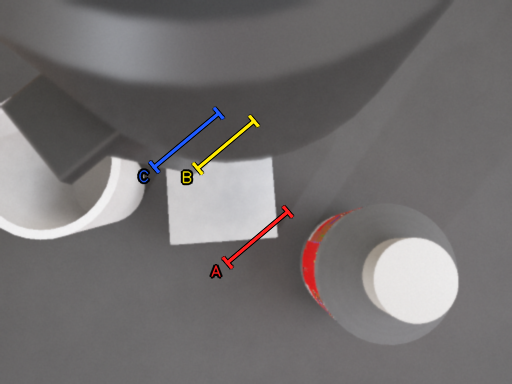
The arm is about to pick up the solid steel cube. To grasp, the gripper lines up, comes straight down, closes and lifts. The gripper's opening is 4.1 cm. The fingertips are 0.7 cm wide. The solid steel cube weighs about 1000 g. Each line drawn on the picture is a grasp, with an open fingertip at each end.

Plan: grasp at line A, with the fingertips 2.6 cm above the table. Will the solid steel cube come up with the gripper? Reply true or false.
false

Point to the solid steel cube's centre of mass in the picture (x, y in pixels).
[224, 192]
